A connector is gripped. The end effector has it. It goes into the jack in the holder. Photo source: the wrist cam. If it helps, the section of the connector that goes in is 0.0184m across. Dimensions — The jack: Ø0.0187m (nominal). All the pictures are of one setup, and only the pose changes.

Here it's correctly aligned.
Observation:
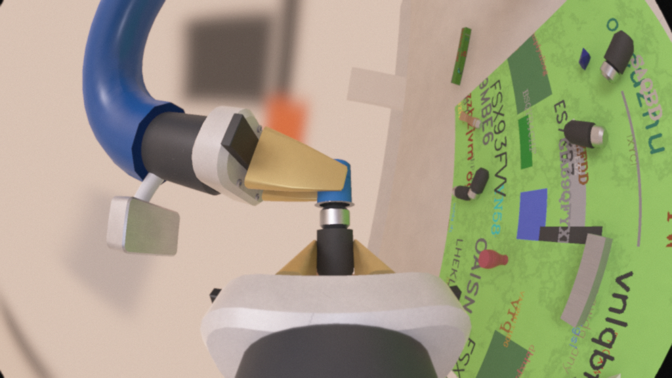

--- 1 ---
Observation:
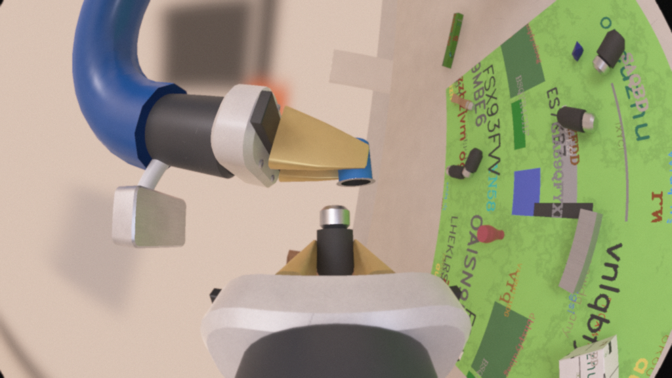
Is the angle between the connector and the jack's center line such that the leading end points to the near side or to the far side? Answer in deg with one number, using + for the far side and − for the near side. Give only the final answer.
4.5

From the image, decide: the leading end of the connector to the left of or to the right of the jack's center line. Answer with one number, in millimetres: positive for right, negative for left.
-14.1

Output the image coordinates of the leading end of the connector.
(334, 207)

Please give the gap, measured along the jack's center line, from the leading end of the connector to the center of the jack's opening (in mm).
14.4

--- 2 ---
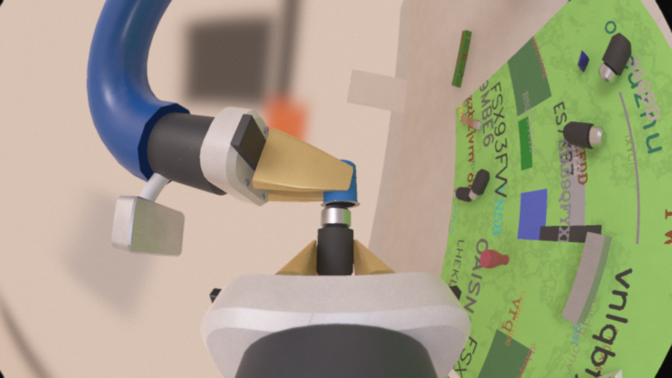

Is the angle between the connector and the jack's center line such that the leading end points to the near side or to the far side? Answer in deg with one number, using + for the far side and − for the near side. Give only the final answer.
3.1

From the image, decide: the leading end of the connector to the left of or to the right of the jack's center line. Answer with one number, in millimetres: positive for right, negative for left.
-2.7

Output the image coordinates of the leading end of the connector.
(336, 207)

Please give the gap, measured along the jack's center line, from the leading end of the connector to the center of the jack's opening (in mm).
1.9

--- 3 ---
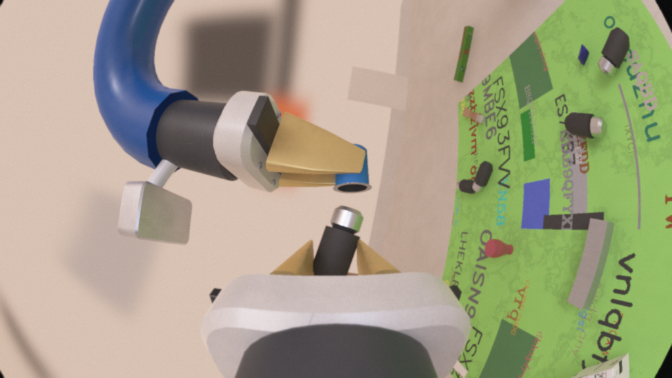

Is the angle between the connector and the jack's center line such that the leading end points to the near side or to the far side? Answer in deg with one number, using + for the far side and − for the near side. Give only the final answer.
-2.4

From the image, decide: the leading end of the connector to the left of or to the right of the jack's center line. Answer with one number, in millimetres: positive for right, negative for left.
-1.5

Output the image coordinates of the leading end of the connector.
(350, 209)

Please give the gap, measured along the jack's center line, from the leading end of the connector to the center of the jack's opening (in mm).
13.9

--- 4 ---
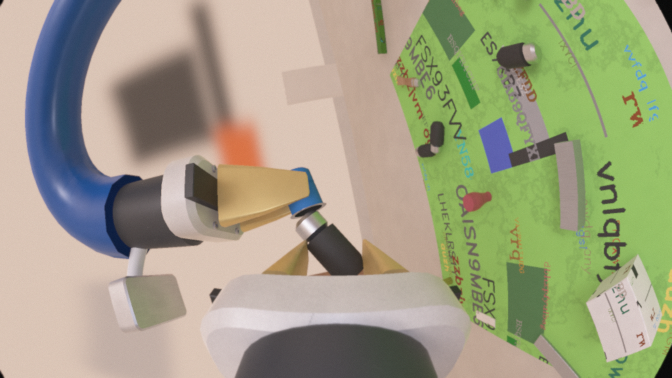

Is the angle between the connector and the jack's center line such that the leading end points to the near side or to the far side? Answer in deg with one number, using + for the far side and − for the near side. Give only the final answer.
0.9

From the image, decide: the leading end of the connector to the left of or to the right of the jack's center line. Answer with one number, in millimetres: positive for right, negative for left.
-4.1

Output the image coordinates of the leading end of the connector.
(304, 218)

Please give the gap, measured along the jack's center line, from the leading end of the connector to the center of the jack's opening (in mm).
3.9

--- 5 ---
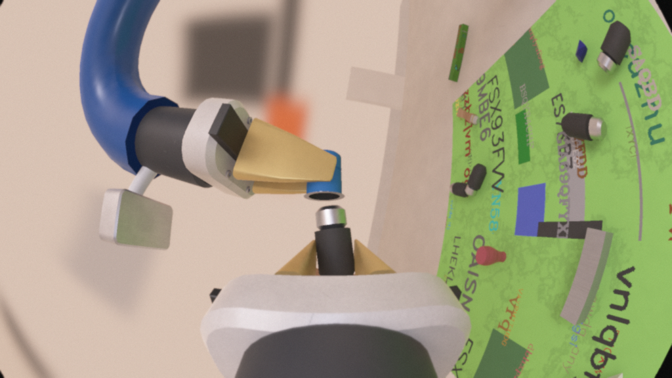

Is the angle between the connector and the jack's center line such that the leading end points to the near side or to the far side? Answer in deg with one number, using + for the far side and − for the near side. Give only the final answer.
0.3

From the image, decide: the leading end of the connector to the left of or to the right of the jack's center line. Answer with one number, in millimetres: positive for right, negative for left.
3.3

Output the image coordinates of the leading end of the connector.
(329, 207)

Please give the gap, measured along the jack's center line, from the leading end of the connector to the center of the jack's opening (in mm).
6.0
